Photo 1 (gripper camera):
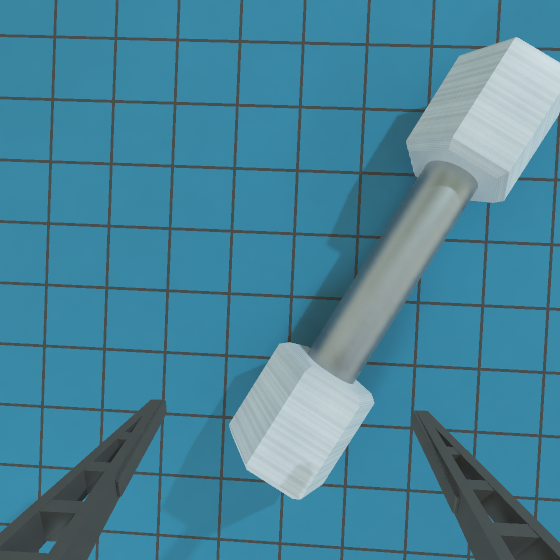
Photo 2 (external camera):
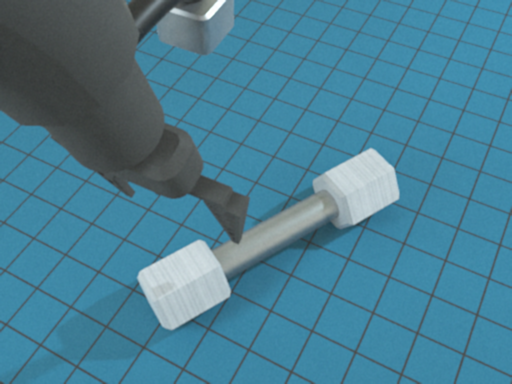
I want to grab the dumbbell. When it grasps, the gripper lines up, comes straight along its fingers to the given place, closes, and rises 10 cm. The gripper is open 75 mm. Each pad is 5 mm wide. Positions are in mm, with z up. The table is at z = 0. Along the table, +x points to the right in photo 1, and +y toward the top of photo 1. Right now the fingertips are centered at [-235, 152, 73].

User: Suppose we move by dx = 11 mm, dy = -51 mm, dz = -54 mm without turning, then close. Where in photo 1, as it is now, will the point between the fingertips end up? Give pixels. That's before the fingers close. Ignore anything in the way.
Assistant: [313, 476]

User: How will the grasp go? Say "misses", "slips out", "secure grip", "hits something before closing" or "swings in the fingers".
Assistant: slips out
